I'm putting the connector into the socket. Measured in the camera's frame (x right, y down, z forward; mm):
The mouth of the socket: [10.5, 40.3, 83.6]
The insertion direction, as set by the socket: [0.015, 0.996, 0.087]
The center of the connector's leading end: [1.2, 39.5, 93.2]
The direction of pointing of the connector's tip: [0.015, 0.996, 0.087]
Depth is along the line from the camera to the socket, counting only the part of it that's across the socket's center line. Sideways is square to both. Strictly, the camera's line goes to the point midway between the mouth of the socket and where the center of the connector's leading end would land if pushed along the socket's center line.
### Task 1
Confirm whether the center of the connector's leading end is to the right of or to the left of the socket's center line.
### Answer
left
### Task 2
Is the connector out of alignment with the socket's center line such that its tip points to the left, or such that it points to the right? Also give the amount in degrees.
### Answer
0°
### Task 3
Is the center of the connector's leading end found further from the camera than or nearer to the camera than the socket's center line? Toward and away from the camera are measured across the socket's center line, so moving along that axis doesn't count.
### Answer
further
